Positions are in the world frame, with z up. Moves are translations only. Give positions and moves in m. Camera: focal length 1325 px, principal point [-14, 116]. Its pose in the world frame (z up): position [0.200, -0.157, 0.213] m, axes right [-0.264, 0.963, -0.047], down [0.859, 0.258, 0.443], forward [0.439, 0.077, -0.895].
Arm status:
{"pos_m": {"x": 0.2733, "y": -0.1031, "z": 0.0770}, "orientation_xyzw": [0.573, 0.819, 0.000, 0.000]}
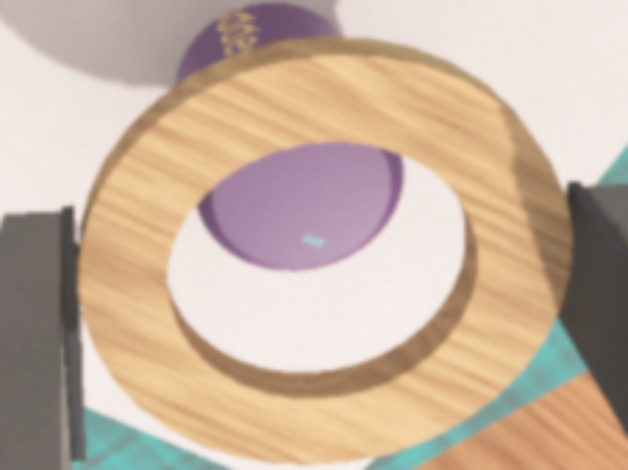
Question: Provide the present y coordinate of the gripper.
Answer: -0.1031
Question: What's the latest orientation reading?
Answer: [0.573, 0.819, 0.000, 0.000]
